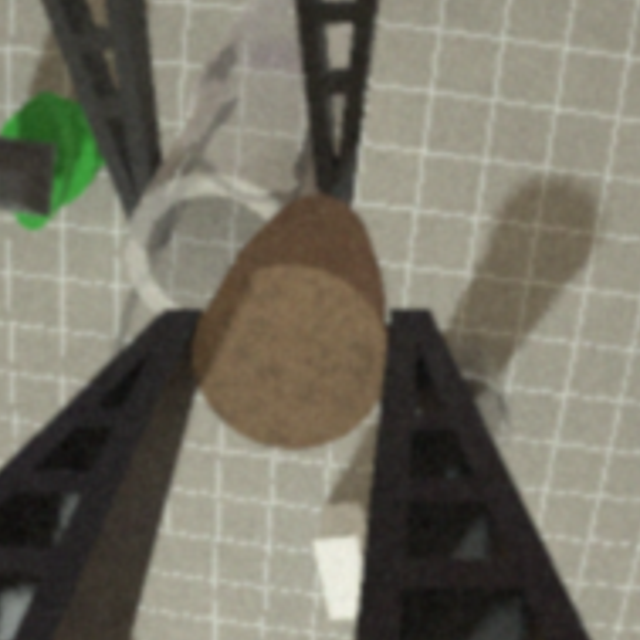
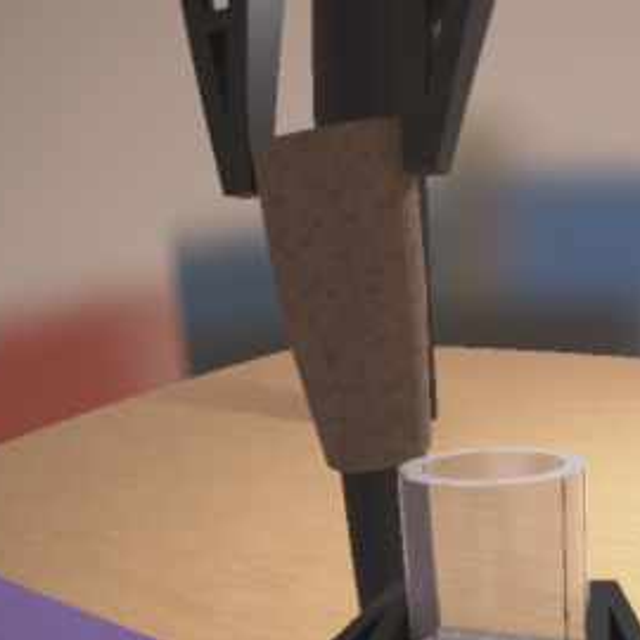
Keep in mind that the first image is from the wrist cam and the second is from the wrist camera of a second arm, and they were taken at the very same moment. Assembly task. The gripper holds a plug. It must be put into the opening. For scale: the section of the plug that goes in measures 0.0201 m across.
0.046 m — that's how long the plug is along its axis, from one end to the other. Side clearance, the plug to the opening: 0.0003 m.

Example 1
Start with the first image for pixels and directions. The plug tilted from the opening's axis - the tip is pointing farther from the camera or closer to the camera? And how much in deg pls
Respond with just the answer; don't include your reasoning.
Farther, 11°

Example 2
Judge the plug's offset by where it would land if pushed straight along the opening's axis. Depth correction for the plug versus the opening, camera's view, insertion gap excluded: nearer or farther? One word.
farther

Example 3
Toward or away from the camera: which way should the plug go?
Away from the camera
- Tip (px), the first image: (316, 246)
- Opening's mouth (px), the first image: (213, 258)
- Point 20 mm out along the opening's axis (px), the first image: (187, 324)
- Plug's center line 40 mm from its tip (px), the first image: (294, 341)
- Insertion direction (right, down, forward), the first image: [0.02, -0.51, 0.86]
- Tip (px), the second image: (378, 451)
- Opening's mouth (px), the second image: (492, 464)
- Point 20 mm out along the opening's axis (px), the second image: (488, 325)
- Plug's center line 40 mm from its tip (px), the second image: (336, 173)
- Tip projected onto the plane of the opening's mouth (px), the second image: (380, 469)
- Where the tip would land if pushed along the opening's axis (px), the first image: (318, 239)

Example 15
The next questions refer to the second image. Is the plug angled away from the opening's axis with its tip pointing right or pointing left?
Right

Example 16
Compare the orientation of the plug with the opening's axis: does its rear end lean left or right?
Left
